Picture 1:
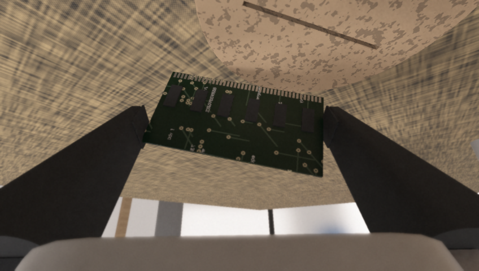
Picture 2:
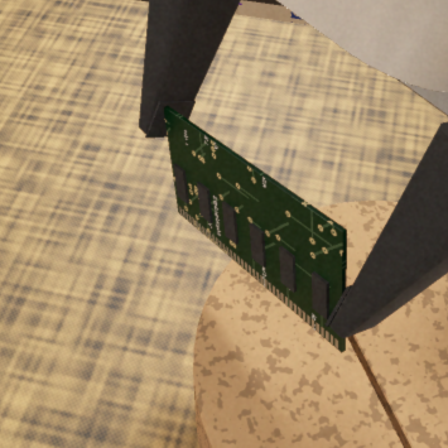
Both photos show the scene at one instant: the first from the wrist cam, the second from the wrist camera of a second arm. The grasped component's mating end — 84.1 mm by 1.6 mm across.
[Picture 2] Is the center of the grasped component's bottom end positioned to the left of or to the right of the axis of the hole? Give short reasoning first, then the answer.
Leading end at [252, 274], hole at [366, 365]
Gap along the axis ≈ 22.5 mm
Pushed straight in, it lands at [250, 312]
Its miss has a component of 122.0 px to the left
Scale that way ≈ 3.05 px/mm
Offset = 122.0 / 3.05 = 40.0 mm
=> Left
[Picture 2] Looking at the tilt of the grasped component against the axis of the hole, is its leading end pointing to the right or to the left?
Right
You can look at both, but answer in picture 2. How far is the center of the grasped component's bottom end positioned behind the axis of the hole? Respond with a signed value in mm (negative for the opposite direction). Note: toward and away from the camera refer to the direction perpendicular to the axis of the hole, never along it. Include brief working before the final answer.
Picture 2: leading end at [252, 274], hole at [366, 365]
Picture 1: leading end at [246, 84], hole at [319, 29]
Let g be the gap along the axis, d the offset away from picture 2's camera, and s the offset to the right in picture 2
s ≈ -40.0 mm
In picture 2 it looks 16.4 mm out along the axis: 0.5 g + 0.85 d + 0.13 s = 16.4
In picture 1 it looks 12.0 mm out along the axis: 0.68 g - 0.72 d - 0.13 s = 12.0
Solving: g = 22.7 mm, d = 12.0 mm
=> 12.0
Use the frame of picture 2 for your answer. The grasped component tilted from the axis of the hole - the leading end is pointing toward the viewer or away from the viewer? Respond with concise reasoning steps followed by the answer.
Leading end at [252, 274]
30 mm back along its center line: [246, 199]
If it were straight, that would be at [255, 214]
The difference has a component of 14.5 px away from the viewer
At about 2.62 px/mm, that's 14.5 / 2.62 = 5.5 mm
Its rear end leans asin(5.5 / 30) = 11° that way, so its leading end points toward the viewer
=> Toward
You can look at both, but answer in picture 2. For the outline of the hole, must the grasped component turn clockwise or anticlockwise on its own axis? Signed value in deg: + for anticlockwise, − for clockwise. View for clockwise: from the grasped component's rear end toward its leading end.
-18
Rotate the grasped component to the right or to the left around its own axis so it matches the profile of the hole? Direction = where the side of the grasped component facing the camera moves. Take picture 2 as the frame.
Left
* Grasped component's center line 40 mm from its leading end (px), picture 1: [231, 150]
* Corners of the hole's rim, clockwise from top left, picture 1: [247, 2], [378, 46], [375, 49], [245, 7]
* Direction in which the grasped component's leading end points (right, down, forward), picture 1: [0.19, -0.87, 0.46]
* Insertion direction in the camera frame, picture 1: [-0.02, -0.91, 0.41]
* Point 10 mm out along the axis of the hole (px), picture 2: [370, 349]
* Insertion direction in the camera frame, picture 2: [0.00, 0.70, 0.71]
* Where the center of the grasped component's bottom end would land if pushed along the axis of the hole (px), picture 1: [245, 54]
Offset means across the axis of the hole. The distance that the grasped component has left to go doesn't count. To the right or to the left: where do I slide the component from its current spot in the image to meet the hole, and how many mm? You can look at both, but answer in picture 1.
To the right, 41.4 mm
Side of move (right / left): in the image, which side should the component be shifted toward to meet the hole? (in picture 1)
Right
